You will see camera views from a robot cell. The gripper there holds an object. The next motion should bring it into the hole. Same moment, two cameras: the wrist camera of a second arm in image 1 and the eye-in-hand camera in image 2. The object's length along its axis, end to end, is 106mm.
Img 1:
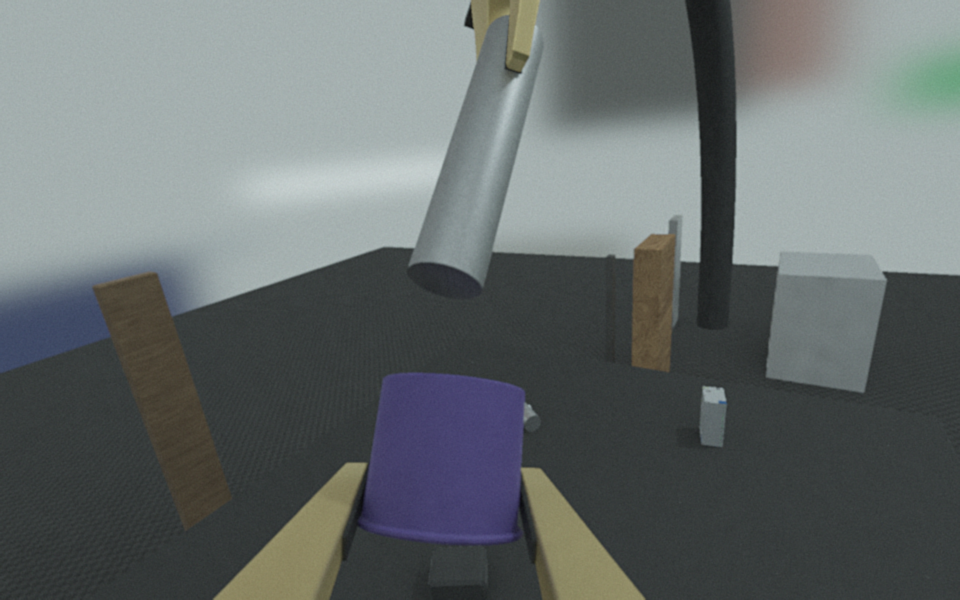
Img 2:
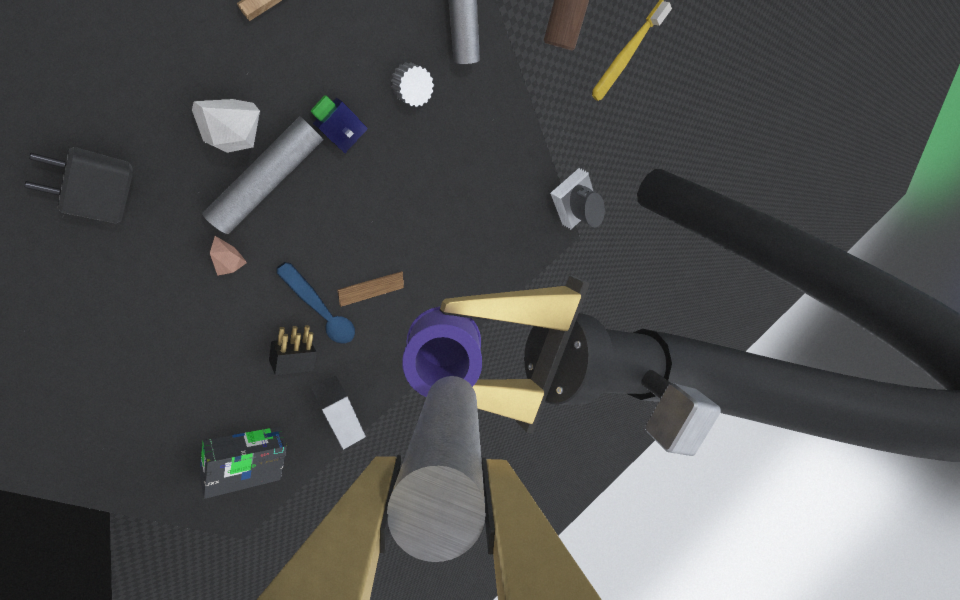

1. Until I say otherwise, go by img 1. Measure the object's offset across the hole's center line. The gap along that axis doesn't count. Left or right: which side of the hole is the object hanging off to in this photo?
left

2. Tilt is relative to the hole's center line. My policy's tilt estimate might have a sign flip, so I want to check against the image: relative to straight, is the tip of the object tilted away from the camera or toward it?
The tip is tilted toward the camera.

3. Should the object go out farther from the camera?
Yes

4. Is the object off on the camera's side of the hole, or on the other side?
the camera's side

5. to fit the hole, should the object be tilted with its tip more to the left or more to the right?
right
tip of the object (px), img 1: [444, 281]
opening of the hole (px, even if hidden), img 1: [454, 386]
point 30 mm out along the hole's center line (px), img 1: [464, 291]
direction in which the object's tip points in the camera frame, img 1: [-0.22, 0.89, -0.39]
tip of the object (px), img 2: [451, 400]
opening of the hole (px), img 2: [442, 363]
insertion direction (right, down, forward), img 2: [-0.06, -0.20, 0.98]
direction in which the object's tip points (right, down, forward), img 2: [-0.03, -0.04, 1.00]
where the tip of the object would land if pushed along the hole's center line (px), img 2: [452, 377]
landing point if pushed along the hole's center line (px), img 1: [432, 380]

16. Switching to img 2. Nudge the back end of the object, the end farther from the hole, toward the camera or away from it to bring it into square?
Away from it

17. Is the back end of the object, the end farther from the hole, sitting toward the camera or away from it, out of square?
Toward the camera
